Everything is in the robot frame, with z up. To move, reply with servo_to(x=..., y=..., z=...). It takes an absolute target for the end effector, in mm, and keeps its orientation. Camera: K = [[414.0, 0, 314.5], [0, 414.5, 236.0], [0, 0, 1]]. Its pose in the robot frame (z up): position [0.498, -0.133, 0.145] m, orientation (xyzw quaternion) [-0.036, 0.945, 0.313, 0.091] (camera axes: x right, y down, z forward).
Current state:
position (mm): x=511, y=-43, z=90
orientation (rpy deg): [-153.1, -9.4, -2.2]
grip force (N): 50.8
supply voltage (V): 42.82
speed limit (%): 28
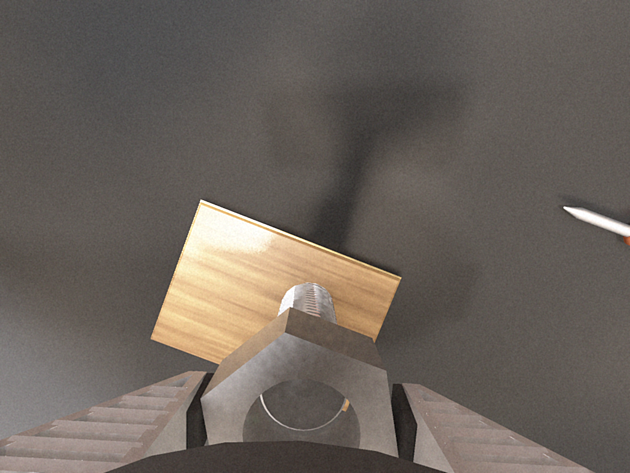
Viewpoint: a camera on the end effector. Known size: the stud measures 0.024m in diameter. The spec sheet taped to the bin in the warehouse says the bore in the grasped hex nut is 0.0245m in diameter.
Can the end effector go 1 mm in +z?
servo_to(x=511, y=-43, z=91)

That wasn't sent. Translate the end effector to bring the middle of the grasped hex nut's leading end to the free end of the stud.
servo_to(x=511, y=-43, z=90)
